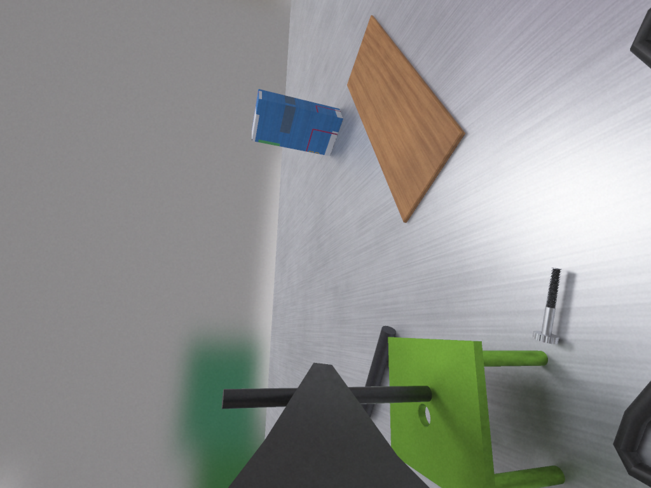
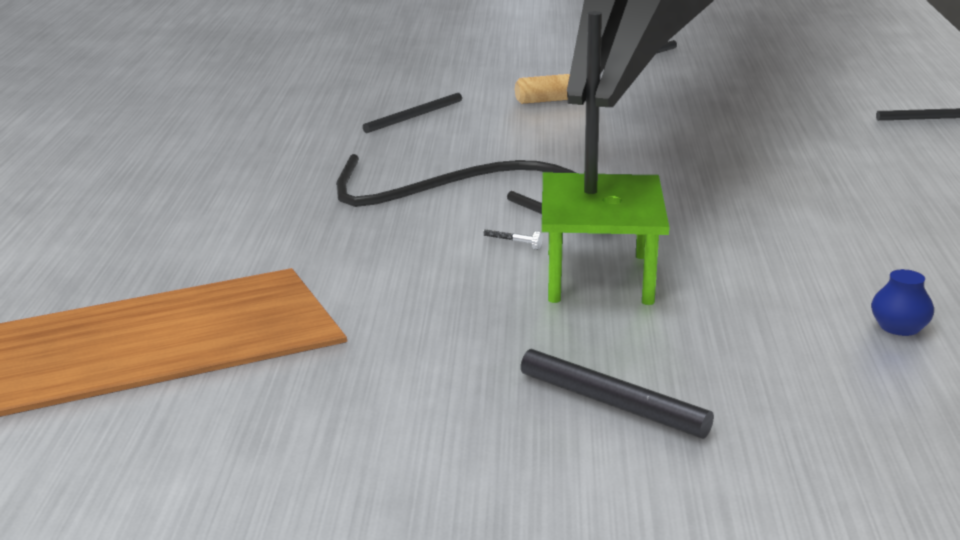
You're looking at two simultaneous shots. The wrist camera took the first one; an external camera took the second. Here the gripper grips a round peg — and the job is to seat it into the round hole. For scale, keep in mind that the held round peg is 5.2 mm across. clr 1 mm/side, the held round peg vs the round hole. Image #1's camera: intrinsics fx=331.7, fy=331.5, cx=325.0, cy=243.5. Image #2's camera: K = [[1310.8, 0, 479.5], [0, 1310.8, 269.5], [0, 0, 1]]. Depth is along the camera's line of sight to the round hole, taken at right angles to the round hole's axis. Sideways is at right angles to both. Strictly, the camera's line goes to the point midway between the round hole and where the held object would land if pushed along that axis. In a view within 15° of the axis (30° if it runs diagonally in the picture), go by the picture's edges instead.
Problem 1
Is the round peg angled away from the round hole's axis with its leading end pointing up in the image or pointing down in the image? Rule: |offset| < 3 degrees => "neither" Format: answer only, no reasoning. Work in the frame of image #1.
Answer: neither
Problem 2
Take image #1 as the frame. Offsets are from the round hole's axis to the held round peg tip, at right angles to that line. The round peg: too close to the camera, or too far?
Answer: Too close
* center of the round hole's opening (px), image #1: (423, 415)
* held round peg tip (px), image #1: (427, 393)
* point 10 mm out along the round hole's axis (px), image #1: (399, 417)
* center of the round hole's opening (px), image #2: (612, 200)
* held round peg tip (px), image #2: (590, 191)
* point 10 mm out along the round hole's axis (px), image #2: (613, 175)
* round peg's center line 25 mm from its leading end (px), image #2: (592, 129)
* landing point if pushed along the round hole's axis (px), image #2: (590, 194)
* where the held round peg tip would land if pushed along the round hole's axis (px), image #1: (430, 393)
